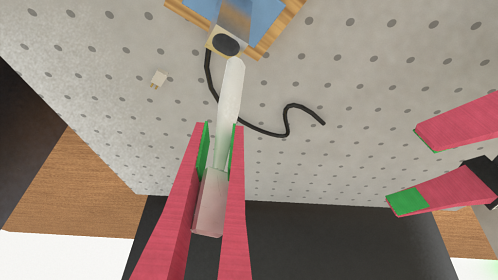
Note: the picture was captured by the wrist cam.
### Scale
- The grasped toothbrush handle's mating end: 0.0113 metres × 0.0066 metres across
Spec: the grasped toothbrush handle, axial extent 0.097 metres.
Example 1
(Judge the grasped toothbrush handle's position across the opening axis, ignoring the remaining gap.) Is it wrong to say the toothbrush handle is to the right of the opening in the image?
No

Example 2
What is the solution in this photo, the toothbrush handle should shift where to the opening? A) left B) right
A

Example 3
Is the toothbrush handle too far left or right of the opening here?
right

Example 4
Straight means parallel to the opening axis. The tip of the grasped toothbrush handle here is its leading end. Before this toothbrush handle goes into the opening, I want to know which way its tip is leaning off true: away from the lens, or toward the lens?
Toward the lens

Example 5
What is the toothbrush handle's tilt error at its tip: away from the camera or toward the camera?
The tip is off by 3° toward the camera.

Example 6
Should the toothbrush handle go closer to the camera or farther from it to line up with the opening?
Closer

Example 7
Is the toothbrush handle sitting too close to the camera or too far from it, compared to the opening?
Too far

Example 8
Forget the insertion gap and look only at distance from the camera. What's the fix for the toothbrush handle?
Move it toward the camera.

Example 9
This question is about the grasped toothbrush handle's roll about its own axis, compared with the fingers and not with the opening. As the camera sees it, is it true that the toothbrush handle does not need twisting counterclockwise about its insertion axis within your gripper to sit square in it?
No

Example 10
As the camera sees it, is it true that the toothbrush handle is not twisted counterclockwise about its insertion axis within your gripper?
Yes
